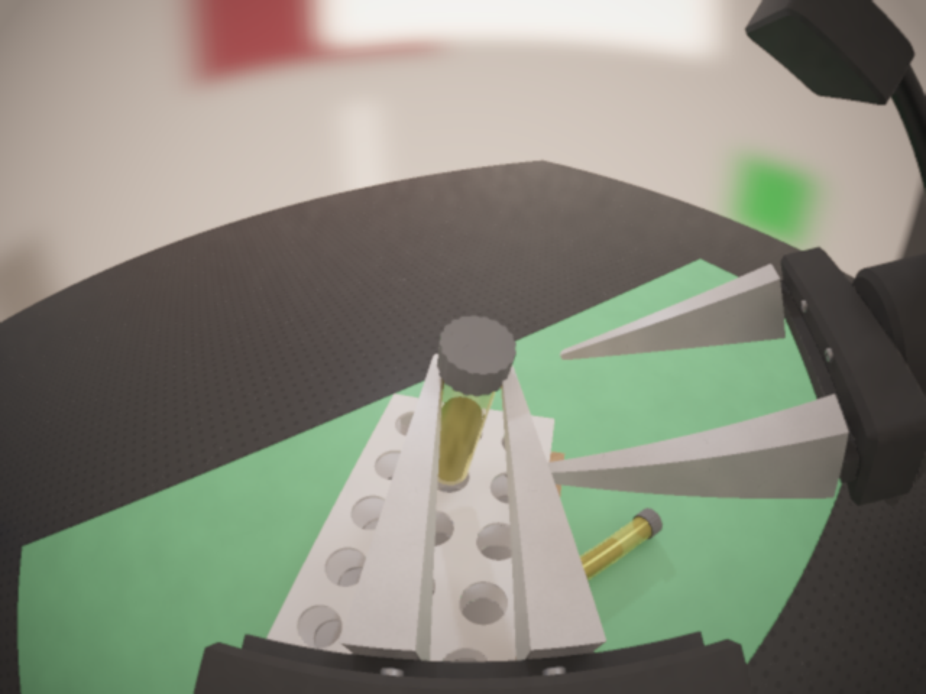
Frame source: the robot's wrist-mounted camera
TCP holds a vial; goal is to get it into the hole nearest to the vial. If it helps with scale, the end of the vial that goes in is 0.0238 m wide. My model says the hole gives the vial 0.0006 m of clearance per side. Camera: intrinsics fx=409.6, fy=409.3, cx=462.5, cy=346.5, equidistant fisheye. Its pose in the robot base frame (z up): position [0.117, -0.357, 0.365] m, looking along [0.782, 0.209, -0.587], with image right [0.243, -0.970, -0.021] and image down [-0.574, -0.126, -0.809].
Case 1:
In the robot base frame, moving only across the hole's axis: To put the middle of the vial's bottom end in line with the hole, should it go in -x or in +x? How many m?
+x, 0.0021 m

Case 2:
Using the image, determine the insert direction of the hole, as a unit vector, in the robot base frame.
[0.00, 0.00, -1.00]

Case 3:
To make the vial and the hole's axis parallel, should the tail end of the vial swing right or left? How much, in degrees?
Left, 7°

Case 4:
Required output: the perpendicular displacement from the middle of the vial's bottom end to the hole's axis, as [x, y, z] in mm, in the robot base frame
[2.1, 0.5, 0.0]

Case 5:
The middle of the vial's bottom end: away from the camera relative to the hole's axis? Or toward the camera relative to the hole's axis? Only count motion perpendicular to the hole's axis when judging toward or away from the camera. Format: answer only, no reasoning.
Toward

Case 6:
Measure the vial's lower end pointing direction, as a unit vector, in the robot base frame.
[0.18, 0.20, -0.96]

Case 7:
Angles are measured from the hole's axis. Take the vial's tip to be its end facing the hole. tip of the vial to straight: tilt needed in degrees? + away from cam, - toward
-14°

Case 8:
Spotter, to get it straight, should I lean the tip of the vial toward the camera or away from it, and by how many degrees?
Toward the camera, 14°
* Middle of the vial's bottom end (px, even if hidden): (449, 467)
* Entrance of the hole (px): (449, 476)
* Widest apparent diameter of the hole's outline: 40 px
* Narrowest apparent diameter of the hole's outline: 31 px
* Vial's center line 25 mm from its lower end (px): (453, 449)
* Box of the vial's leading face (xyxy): [431, 452, 466, 483]
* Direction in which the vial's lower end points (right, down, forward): [-0.13, 0.65, 0.75]
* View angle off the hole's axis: 36°
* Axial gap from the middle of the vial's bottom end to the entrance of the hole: 0.0123 m
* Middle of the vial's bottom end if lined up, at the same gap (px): (449, 464)
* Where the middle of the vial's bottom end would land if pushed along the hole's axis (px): (449, 479)
